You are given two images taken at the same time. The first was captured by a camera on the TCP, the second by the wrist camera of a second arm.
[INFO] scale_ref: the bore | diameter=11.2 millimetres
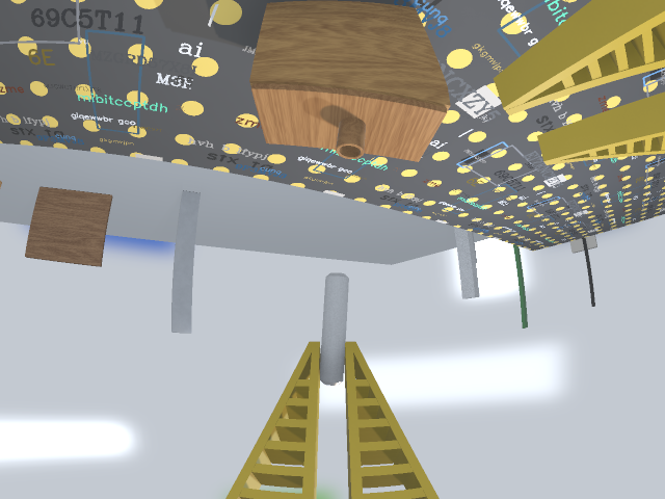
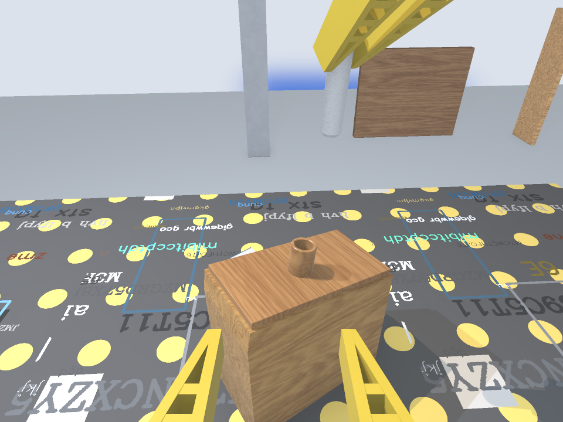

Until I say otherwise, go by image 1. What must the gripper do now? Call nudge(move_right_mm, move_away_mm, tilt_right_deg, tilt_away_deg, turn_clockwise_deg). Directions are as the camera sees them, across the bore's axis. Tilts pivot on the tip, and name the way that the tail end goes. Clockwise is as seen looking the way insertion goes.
nudge(-0.5, 5.1, -3, 0, 0)
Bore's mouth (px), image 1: (349,152)
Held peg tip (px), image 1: (337,274)
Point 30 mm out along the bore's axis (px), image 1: (344,204)
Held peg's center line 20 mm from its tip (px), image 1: (334,320)
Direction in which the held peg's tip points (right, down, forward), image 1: [0.06, -0.97, 0.24]
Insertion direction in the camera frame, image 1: [0.11, -0.96, 0.24]
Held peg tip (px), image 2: (329,135)
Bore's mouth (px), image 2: (304,244)
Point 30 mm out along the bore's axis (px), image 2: (312,196)
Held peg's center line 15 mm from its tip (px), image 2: (334,103)
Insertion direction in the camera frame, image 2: [-0.11, 0.88, 0.47]
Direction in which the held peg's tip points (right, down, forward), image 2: [-0.07, 0.87, 0.49]
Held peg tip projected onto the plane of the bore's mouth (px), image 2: (309,249)
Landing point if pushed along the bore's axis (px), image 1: (351,146)
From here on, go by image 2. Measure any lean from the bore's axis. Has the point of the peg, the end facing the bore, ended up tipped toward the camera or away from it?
Away from it
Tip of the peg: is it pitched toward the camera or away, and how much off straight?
Away, 2°
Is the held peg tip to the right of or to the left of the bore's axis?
Right
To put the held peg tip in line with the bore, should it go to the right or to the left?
Left
